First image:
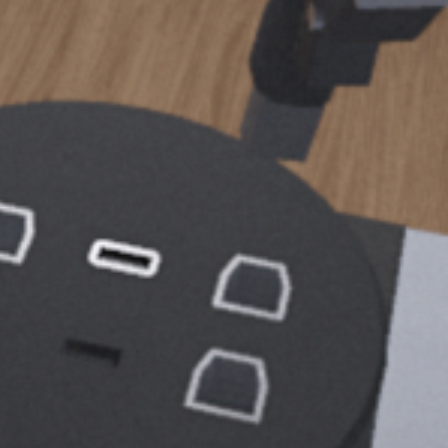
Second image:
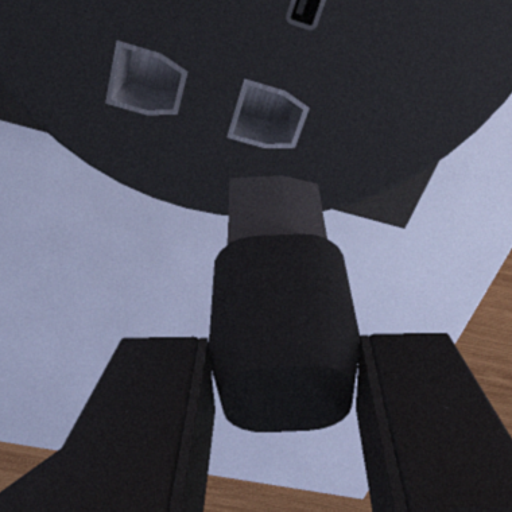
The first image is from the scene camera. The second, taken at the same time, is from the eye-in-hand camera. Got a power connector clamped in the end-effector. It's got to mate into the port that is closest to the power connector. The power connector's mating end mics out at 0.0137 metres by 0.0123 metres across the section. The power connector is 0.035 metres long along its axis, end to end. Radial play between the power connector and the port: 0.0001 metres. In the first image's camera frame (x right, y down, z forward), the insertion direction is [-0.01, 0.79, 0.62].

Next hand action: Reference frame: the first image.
Swing the power connector's back end 8° to the left and 3° nearer to the camera, pivoting on its tip. Turn it 19° clockwise, as seen from its back end. Move the power connector 1 mm to the right. Then push it straight in.
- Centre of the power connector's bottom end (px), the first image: (269, 138)
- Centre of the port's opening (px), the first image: (254, 286)
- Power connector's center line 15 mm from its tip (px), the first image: (288, 80)
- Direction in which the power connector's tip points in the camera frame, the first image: [-0.16, 0.79, 0.59]
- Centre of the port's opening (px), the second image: (269, 118)
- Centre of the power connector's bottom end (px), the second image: (274, 206)
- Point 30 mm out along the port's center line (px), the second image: (271, 177)
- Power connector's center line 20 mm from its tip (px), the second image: (281, 300)
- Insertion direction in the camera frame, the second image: [-0.02, -0.47, 0.88]
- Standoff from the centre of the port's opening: 43 mm
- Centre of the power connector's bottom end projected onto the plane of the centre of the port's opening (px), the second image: (270, 113)
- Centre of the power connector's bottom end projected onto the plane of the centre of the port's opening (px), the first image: (248, 285)
